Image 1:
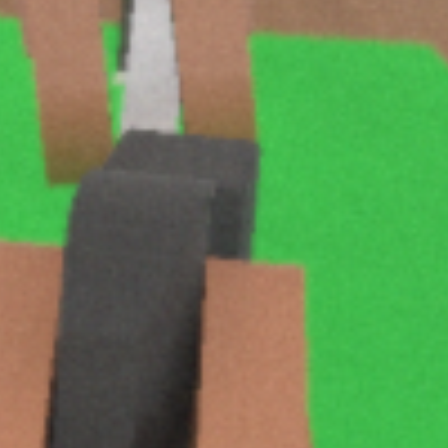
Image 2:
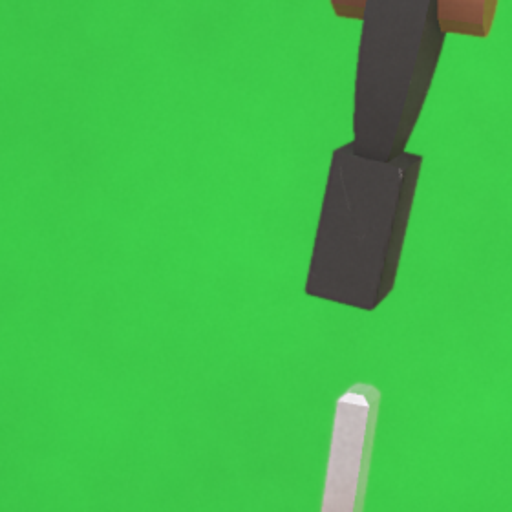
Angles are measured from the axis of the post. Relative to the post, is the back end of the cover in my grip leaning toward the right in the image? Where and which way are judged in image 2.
Yes
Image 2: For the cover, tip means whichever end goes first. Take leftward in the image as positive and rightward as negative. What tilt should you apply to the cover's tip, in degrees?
-4°
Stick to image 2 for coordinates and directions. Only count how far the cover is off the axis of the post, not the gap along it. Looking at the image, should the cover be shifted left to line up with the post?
No
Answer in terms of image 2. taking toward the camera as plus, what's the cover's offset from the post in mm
+2 mm
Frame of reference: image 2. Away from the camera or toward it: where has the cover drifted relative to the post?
Toward it
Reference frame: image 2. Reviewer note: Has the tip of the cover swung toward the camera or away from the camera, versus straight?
The tip has swung 4° away from the camera.
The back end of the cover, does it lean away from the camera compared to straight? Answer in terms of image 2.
No
